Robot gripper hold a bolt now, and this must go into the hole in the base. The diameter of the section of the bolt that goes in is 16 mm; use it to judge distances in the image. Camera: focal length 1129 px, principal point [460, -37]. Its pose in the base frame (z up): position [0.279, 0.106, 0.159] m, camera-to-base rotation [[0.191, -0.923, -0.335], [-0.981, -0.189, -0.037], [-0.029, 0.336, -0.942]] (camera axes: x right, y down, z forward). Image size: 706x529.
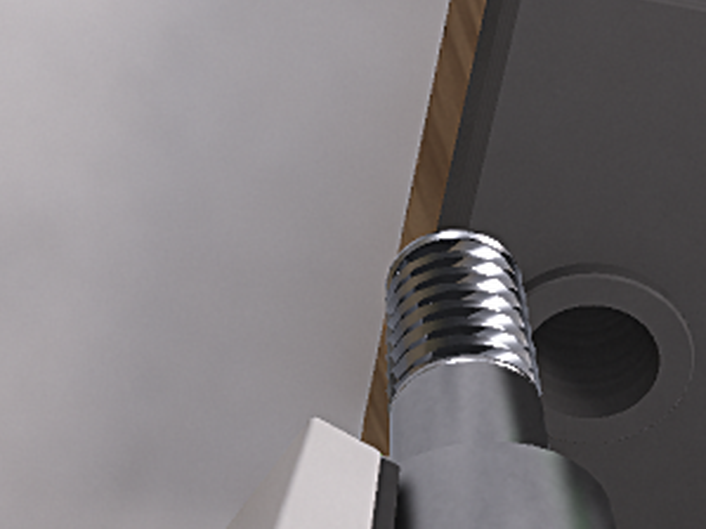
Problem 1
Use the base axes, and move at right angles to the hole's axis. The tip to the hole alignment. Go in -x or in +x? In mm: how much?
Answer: -x, 13.9 mm
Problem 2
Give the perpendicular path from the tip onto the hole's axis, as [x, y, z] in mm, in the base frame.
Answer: [-13.9, -20.3, 0.0]
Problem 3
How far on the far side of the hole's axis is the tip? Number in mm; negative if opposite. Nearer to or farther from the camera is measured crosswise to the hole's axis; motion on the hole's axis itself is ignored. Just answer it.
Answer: -18.4
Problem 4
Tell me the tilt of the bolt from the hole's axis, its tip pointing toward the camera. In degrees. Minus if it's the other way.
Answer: 7
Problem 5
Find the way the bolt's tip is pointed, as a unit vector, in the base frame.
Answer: [0.10, 0.12, -0.99]
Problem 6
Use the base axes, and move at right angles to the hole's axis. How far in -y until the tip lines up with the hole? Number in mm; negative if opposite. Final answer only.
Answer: 20.3
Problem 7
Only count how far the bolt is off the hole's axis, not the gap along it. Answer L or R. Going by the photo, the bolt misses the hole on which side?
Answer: L
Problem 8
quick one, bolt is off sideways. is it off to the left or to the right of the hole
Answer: to the left
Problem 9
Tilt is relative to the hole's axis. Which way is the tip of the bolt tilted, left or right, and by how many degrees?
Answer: Left, 5 degrees
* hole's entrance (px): [590, 362]
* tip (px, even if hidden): [453, 278]
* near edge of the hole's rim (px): [589, 305]
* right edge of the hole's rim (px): [659, 361]
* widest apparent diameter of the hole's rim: 137 px
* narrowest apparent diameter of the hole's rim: 112 px
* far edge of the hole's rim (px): [591, 418]
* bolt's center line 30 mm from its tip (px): [474, 504]
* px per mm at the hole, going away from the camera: 6.5
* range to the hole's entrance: 15.3 cm
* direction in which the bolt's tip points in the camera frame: [-0.07, -0.45, 0.89]
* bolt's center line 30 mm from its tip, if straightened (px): [441, 474]
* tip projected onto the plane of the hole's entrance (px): [455, 242]
